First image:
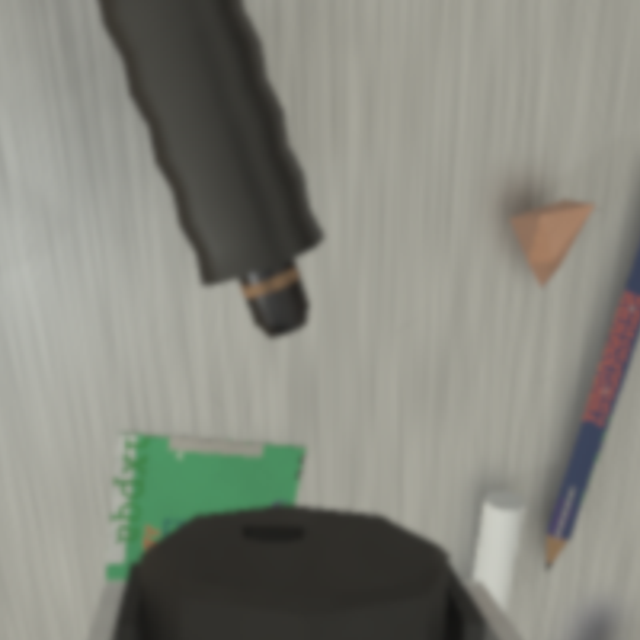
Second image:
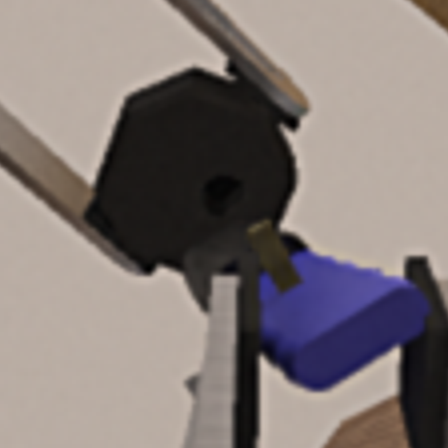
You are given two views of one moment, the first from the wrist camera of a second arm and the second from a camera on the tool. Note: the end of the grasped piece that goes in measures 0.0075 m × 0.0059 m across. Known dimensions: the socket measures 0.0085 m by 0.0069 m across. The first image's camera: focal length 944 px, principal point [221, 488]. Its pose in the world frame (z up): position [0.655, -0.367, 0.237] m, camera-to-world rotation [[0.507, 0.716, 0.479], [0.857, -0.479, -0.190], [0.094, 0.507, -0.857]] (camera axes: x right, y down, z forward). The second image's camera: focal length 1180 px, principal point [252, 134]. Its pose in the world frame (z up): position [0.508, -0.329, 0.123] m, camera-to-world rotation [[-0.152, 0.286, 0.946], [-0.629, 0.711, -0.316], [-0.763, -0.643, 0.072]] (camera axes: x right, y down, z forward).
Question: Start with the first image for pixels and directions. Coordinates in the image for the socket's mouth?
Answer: [274, 531]
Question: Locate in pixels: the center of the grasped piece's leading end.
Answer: [287, 329]
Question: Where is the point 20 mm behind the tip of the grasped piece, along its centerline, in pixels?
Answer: [232, 172]
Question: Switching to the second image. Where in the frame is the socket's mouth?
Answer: [223, 197]
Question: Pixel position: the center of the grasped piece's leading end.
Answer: [225, 266]
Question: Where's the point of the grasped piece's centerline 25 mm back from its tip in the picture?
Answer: [250, 279]
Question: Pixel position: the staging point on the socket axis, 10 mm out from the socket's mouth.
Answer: [222, 216]
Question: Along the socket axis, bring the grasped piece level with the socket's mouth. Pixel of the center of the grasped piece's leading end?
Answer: [228, 210]
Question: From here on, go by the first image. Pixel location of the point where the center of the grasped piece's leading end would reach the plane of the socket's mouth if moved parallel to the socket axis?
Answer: [284, 525]
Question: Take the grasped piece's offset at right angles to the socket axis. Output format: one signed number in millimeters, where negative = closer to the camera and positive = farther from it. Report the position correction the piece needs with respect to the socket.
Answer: -2.5
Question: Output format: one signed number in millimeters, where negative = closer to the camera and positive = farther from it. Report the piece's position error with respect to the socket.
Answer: 2.5
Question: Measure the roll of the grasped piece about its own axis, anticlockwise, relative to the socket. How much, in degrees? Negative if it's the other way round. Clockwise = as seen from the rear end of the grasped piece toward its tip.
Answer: -18
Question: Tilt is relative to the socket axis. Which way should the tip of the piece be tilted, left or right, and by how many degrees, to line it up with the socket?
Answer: Left, 20 degrees
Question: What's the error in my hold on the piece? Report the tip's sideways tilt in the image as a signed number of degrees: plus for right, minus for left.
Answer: 20°
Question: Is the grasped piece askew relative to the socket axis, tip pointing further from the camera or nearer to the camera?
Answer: Further
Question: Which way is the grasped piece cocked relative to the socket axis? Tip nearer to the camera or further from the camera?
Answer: Further
